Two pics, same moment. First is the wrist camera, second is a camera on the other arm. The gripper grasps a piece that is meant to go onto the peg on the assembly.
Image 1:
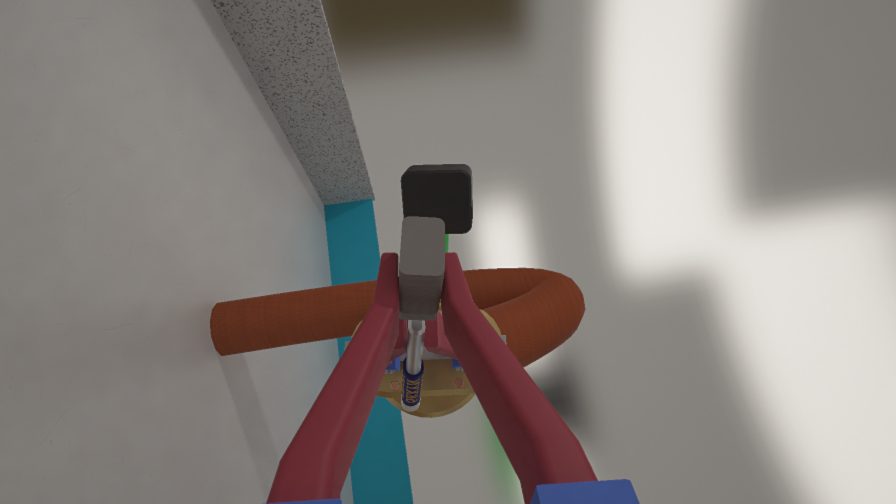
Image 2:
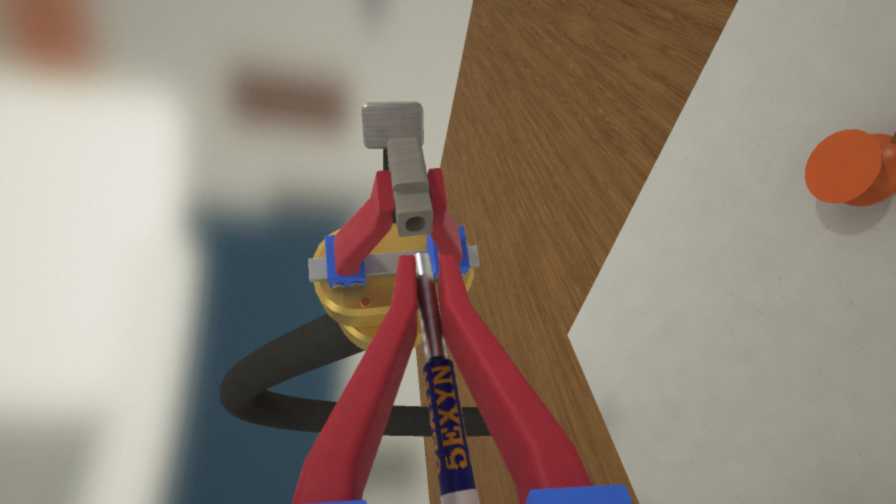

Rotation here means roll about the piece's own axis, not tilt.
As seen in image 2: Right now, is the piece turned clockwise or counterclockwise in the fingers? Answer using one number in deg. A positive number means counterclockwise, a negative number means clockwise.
4
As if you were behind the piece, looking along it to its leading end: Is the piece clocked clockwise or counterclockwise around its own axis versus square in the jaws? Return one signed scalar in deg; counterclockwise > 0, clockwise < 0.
-4
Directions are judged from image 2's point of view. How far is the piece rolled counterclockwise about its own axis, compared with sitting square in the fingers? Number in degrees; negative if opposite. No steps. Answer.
4
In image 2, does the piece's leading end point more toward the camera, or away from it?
Toward
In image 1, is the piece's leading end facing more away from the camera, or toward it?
Away
